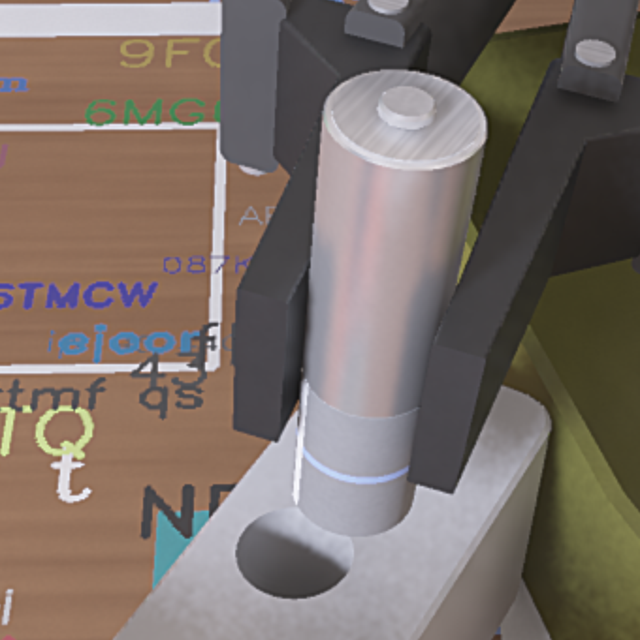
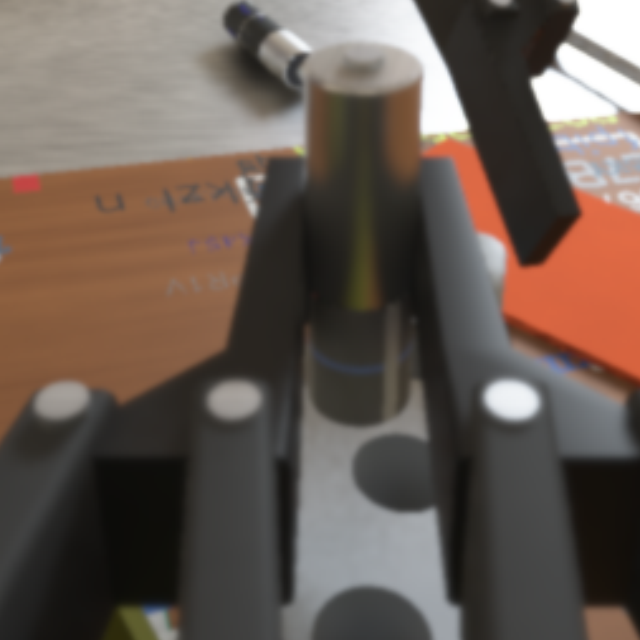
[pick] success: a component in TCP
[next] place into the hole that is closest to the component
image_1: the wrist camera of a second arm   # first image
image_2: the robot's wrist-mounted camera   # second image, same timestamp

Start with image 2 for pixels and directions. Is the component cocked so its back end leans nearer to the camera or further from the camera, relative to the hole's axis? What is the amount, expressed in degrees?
Nearer, 1 degree
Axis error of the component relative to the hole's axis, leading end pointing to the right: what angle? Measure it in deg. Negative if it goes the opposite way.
+4
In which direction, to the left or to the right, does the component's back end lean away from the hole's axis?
Left
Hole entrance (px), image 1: [294, 552]
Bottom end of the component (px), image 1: [352, 491]
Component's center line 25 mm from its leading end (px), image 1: [375, 331]
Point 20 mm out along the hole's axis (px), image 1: [291, 442]
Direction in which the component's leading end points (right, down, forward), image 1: [-0.08, 0.58, 0.81]
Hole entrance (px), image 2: [402, 471]
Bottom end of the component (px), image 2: [359, 391]
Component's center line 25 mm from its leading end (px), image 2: [361, 242]
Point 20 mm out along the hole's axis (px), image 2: [417, 364]
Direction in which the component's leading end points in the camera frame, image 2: [0.00, 0.89, 0.45]
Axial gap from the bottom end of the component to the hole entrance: 14 mm
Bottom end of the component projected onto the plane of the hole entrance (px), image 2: [350, 468]
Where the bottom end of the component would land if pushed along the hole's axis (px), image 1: [350, 567]
